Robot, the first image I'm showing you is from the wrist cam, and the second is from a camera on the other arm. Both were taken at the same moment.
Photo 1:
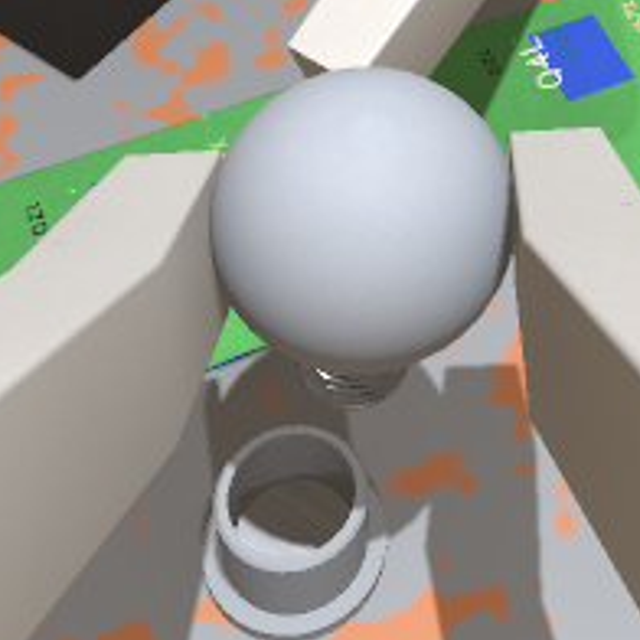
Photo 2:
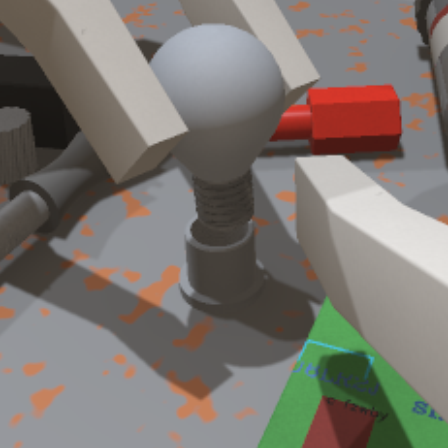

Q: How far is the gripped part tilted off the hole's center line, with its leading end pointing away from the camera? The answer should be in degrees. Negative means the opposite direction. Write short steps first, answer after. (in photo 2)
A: If it were straight, the gripped part would be seen about 54° from end-on
It's seen about 53° from end-on
Its rear end leans 54 - 53 = 1° closer to the camera, so its leading end points farther from the camera
=> 1
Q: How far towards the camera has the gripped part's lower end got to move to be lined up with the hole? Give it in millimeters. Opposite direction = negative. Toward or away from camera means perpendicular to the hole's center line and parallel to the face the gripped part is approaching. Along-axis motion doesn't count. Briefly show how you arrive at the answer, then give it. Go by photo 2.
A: Photo 2: leading end at (225, 213), hole at (219, 228)
Photo 1: leading end at (352, 357), hole at (292, 493)
Let g be the gap along the axis, d the offset away from photo 2's camera, and s the offset to the right in photo 2
s ≈ 1.5 mm
In photo 2 it looks 2.8 mm out along the axis: 0.8 g + 0.6 d = 2.8
In photo 1 it looks 12.1 mm out along the axis: 0.38 g - 0.62 d + 0.69 s = 12.1
Solving: g = 11.6 mm, d = -10.8 mm
=> -10.8
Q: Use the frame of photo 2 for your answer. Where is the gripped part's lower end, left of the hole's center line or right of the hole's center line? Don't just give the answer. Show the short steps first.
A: Leading end at (225, 213), hole at (219, 228)
Gap along the axis ≈ 11.6 mm
Pushed straight in, it lands at (228, 259)
Its miss has a component of 7.0 px right
Scale that way ≈ 4.64 px/mm
Offset = 7.0 / 4.64 = 1.5 mm
=> right
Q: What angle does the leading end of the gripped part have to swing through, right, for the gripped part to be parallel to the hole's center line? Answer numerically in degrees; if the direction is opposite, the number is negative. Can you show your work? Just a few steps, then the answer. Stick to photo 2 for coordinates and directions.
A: Leading end at (225, 213)
30 mm back along its center line: (212, 83)
If it were straight, that would be at (219, 82)
The difference has a component of 7.2 px left
At about 5.34 px/mm, that's 7.2 / 5.34 = 1.3 mm
Its rear end leans asin(1.3 / 30) = 2° that way, so its leading end points right
=> -2
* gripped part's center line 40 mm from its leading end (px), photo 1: (372, 140)
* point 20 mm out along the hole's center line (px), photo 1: (285, 407)
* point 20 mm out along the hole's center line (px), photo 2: (215, 150)
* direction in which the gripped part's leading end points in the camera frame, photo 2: [0.07, 0.89, 0.44]
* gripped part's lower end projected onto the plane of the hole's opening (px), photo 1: (353, 407)
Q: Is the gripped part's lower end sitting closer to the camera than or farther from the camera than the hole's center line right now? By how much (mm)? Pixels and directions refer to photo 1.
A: farther, 8.7 mm
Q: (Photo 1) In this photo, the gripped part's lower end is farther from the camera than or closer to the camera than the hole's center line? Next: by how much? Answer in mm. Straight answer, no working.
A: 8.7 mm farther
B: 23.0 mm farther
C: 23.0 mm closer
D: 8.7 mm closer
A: A
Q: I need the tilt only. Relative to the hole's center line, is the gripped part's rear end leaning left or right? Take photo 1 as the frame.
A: right
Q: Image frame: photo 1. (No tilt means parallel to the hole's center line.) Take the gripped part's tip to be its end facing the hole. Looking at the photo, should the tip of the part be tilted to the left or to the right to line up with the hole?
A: To the right.
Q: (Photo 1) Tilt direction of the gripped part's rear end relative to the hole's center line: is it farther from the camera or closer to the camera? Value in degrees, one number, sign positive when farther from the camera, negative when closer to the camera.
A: -1
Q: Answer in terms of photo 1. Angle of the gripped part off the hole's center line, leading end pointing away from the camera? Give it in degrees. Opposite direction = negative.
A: 1
